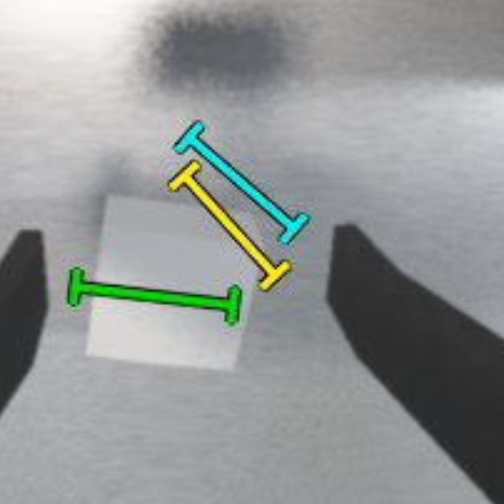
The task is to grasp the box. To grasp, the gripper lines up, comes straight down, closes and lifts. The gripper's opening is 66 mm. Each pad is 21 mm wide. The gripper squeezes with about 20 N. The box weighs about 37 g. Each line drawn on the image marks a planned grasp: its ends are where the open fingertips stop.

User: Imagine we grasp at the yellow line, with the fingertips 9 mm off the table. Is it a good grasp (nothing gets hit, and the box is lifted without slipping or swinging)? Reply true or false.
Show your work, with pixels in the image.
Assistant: Open fingertips: (184, 175) and (275, 275)
Way in: clear.
The fingers overlap it by 26 mm from their tips.
They meet a corner or a slope.
That's too steep for friction to hold.
Answer: false
